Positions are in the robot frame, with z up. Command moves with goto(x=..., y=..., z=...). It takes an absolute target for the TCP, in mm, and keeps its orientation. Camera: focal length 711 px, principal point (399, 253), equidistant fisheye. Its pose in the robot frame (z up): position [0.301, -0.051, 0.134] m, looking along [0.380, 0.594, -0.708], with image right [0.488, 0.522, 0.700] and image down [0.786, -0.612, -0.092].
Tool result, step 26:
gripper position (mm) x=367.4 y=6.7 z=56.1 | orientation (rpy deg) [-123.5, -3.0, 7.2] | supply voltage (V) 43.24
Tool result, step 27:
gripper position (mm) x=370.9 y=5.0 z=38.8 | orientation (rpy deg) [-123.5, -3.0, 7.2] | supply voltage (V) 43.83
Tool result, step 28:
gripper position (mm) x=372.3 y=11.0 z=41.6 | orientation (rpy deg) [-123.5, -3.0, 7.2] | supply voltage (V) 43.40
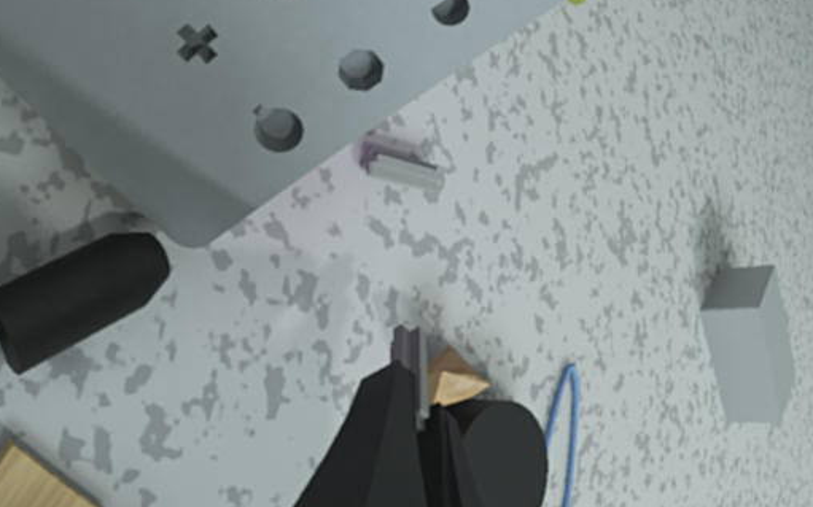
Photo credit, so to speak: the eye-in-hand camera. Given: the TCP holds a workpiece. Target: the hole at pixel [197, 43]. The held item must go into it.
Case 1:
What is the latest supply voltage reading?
43.40 V

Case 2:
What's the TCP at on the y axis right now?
11.0 mm

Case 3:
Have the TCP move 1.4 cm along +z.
goto(x=372.3, y=11.0, z=55.6)

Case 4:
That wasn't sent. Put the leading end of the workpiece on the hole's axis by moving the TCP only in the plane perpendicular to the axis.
goto(x=302.2, y=-0.2, z=48.3)
